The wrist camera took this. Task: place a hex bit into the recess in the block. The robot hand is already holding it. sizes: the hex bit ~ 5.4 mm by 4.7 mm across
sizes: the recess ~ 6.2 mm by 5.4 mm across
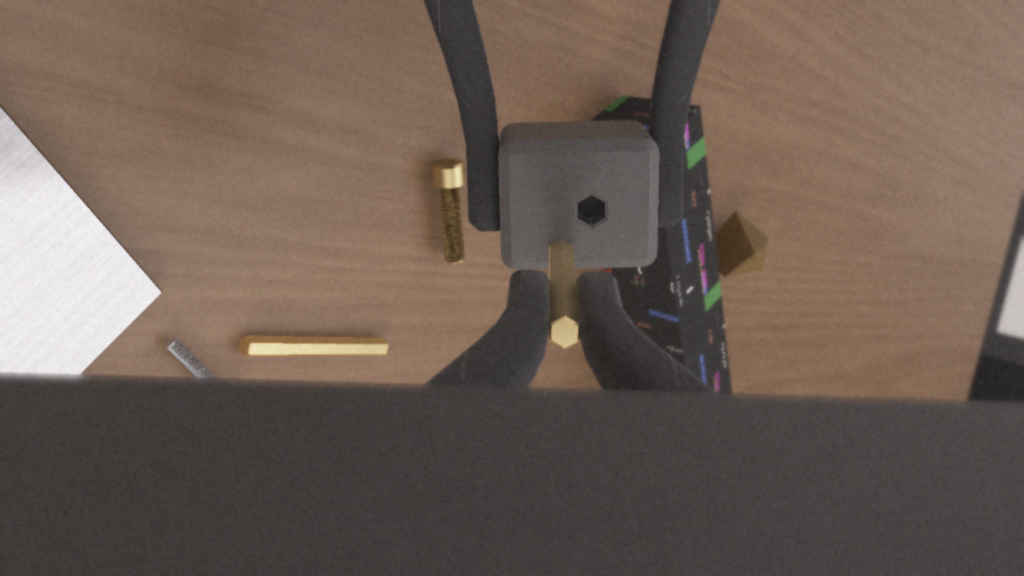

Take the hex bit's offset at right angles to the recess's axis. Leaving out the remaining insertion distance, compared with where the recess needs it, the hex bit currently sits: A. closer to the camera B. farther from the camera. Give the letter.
B
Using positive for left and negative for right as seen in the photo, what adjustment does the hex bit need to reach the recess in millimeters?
-7.6 mm
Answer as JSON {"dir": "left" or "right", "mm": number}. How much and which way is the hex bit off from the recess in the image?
{"dir": "left", "mm": 7.6}
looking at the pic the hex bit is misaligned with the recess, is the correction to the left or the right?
to the right
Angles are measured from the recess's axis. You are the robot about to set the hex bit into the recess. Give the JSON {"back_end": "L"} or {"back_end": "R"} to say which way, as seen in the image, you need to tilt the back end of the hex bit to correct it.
{"back_end": "R"}
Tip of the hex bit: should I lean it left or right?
Left.
